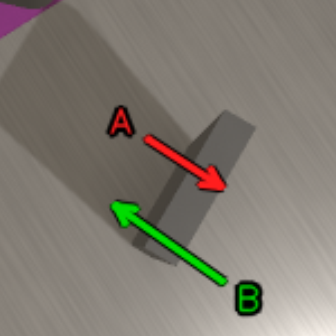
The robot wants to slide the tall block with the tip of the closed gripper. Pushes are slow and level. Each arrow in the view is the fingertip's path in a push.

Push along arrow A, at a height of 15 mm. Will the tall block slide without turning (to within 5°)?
No

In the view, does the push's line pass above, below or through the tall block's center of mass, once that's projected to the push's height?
Above it

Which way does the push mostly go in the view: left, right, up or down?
right

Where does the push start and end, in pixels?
From (147, 139) to (220, 186)
